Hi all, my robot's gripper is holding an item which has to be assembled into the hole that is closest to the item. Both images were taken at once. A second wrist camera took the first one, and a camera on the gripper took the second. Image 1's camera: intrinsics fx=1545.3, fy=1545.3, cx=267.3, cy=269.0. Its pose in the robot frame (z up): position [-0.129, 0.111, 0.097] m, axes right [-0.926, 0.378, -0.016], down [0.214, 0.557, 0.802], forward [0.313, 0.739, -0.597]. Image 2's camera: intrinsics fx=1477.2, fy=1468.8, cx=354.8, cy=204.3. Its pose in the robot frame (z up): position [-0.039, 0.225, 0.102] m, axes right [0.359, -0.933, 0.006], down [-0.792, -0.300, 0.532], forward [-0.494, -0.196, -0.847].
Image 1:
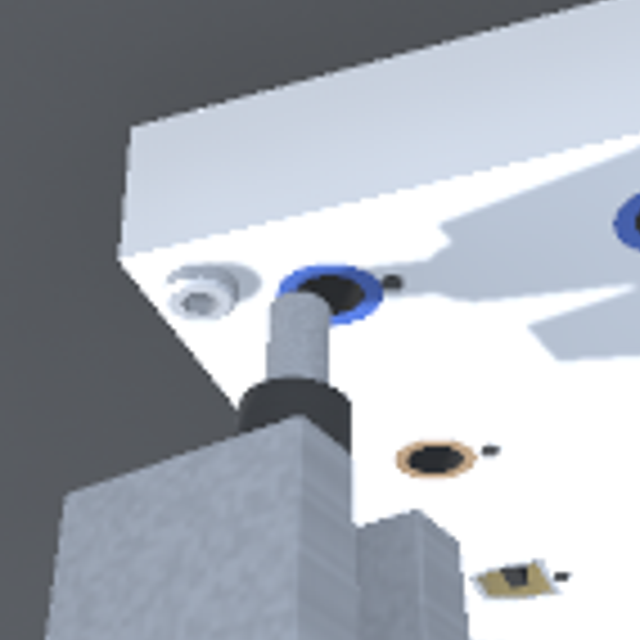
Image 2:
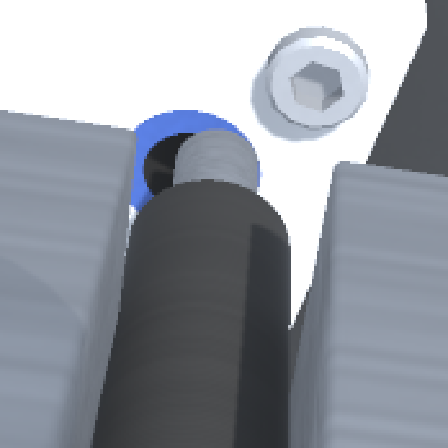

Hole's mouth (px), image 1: (329, 295)
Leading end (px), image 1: (300, 303)
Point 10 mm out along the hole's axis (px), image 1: (330, 389)
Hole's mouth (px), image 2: (189, 172)
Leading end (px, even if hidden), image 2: (217, 159)
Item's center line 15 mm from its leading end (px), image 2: (206, 286)
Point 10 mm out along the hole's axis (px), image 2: (174, 255)
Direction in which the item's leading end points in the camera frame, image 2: [-0.03, -0.52, 0.86]
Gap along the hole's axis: 1.2 mm
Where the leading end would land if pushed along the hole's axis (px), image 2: (219, 150)
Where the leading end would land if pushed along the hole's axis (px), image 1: (300, 292)
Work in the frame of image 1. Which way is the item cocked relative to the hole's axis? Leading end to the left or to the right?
Right
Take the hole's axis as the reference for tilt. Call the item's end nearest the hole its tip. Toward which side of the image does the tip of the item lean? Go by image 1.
Right
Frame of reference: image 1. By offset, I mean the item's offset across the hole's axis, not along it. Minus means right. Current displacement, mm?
2.7 mm
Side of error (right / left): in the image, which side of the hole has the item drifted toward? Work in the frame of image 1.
Left
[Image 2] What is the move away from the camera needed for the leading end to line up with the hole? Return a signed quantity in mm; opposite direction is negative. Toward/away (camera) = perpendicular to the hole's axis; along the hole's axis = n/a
2.1
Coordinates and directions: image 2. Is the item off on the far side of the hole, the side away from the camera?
No
